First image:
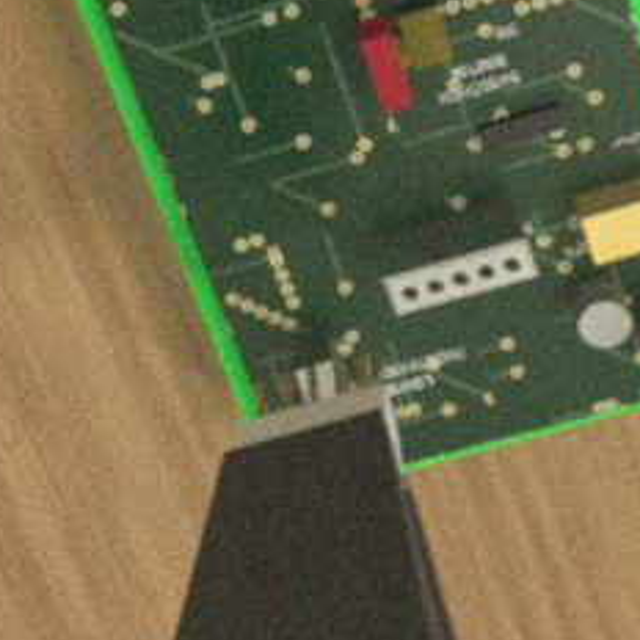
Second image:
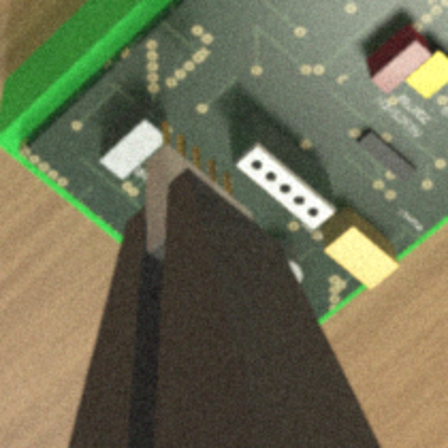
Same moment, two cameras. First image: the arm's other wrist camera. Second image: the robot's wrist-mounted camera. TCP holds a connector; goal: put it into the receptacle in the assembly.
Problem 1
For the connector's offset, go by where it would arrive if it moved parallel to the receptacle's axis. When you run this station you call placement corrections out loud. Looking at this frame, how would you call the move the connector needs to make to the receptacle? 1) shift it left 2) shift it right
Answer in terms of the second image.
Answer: 2
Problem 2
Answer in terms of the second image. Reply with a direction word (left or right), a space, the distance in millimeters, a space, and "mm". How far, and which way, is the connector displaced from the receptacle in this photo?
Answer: left 10.4 mm
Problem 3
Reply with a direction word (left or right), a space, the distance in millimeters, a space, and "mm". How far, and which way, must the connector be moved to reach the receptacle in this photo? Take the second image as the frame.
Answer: right 10.4 mm
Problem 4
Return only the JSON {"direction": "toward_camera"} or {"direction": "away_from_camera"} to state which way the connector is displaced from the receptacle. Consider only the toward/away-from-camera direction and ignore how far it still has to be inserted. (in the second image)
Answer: {"direction": "toward_camera"}
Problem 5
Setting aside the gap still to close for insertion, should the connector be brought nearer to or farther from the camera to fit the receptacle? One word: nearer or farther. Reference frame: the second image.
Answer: farther
